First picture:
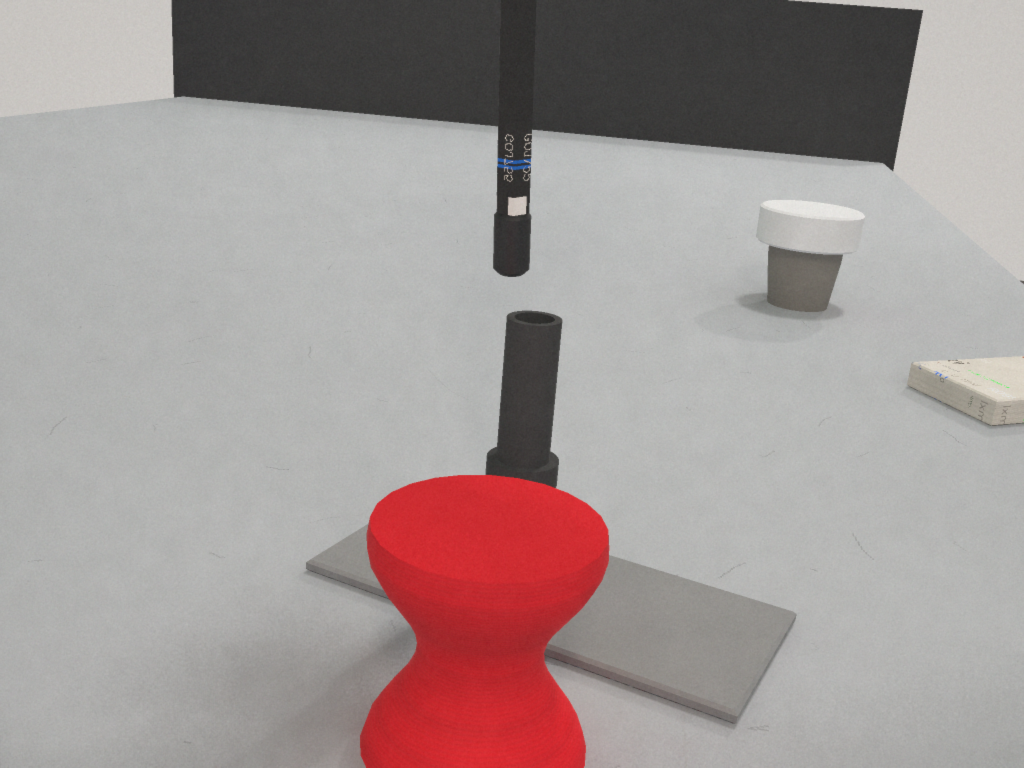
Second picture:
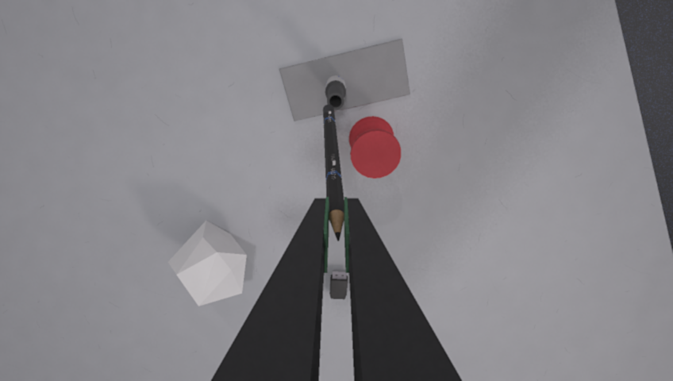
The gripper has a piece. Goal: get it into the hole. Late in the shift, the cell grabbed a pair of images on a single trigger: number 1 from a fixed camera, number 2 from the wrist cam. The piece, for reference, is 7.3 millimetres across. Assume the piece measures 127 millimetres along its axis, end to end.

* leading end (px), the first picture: [511, 272]
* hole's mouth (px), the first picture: [534, 318]
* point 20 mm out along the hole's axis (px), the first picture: [542, 219]
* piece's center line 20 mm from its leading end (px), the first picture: [513, 173]
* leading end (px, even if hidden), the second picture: [328, 109]
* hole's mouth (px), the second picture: [335, 101]
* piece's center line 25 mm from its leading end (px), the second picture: [329, 124]
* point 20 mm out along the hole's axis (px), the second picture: [335, 108]
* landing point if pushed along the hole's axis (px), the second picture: [328, 106]
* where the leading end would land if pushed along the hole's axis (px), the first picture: [507, 315]
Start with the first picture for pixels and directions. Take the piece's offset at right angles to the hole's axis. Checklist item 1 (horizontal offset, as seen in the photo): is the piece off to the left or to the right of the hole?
Left
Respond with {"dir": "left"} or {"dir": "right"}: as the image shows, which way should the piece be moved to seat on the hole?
{"dir": "right"}
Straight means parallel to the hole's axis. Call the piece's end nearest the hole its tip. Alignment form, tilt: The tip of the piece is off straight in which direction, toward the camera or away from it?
The tip is off straight by 7° away from the camera.
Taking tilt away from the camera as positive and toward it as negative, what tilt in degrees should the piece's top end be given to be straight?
+7°
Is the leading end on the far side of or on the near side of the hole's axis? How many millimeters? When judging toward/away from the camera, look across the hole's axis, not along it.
far side, 0.5 mm
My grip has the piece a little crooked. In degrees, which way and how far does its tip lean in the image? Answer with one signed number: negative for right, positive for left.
-3°
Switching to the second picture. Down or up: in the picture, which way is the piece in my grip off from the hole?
down
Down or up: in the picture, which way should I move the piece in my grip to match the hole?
up
